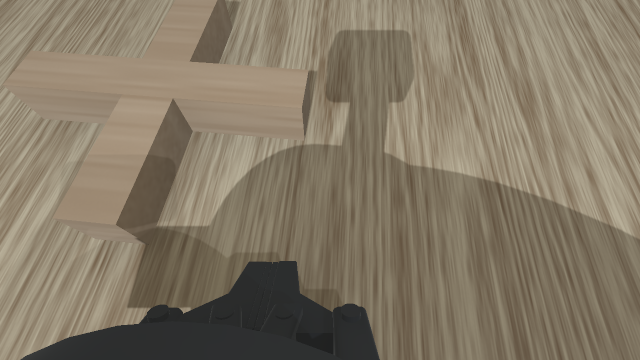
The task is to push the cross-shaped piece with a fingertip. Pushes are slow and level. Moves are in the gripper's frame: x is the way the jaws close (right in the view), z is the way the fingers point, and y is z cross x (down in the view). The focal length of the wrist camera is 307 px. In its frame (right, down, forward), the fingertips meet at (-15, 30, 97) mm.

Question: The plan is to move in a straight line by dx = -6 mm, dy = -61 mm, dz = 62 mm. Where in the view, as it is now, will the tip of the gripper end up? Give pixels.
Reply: (272, 76)

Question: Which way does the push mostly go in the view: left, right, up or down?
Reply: up

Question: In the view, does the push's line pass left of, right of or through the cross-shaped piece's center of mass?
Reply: Right of it

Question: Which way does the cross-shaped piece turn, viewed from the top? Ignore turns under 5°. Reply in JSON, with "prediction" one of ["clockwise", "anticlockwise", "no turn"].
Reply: {"prediction": "anticlockwise"}
